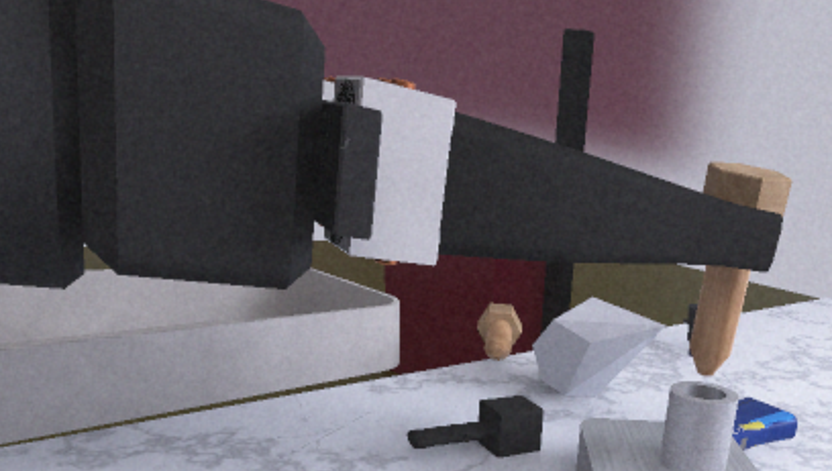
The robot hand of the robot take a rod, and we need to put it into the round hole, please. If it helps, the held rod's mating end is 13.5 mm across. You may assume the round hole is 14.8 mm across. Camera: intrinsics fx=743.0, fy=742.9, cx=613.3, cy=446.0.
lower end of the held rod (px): [704, 373]
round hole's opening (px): [704, 392]
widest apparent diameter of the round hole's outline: 45 px
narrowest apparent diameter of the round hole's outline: 14 px
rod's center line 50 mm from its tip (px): [739, 217]
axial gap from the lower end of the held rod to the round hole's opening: 6.0 mm
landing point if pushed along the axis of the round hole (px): [702, 390]
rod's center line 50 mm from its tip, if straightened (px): [731, 213]

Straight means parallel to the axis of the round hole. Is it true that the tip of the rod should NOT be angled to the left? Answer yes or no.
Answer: yes

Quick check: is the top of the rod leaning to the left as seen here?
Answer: No.

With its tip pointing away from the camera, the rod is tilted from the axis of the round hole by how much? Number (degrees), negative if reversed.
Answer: 6

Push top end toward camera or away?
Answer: away
